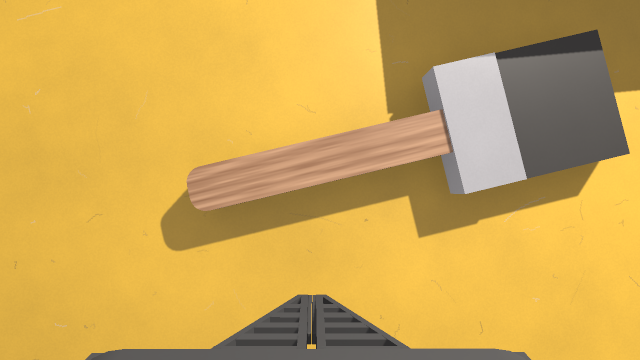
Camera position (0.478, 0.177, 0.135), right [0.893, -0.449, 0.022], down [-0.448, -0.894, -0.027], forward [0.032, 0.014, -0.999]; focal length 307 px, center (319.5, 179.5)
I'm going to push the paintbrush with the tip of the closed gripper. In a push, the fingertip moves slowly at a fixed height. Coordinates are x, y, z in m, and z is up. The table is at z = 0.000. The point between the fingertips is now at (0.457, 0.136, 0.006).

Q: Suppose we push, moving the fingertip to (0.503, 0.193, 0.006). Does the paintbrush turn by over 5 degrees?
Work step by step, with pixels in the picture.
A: The push goes from (312, 299) to (349, 128).
In the picture, it goes mostly up.
The center of mass is at (447, 131).
The push's line passes left of the center of mass.
Pushing up, left of the center of mass, turns it clockwise.
Answer: Yes.
